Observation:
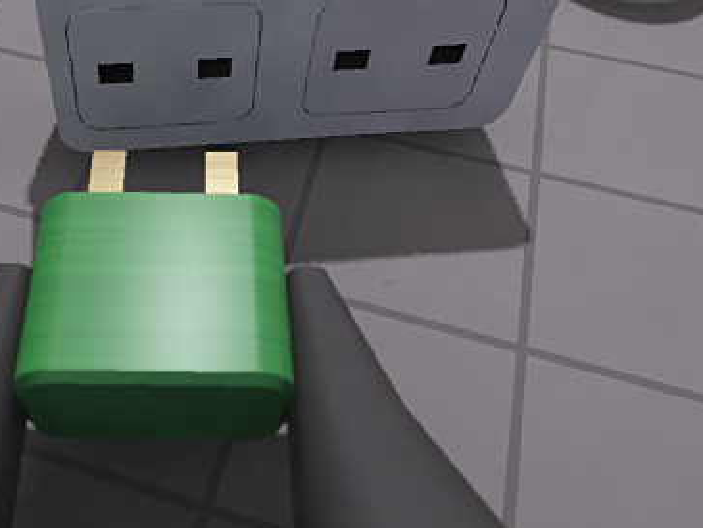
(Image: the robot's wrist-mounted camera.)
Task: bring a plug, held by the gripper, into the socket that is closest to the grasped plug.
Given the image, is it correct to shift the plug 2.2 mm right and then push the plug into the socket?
No. Swing the plug's back end 6 degrees right, pivoting on its tip. Then make that move, and slide it straight in.
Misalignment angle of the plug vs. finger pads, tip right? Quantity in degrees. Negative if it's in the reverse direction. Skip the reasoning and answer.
0
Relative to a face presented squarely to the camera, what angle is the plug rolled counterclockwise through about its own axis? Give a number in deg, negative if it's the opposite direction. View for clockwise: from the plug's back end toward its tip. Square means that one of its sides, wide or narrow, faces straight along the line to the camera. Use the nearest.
3
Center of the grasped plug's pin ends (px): [165, 156]
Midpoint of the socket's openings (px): [165, 70]
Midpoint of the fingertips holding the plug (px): [160, 290]
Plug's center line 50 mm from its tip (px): [156, 380]
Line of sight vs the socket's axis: 40 degrees
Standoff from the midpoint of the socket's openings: 26.0 mm
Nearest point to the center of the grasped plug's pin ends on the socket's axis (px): [176, 155]
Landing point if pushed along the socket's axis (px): [156, 71]
